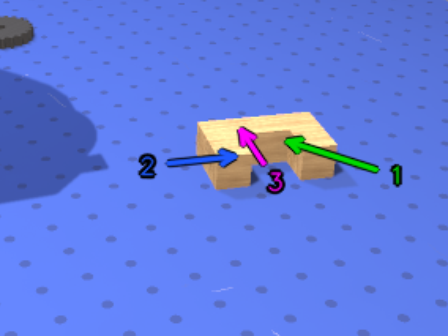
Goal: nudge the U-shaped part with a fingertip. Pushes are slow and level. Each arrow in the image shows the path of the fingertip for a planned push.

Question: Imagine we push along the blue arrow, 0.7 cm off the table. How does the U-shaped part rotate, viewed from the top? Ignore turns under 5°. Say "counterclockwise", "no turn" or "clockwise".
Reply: no turn
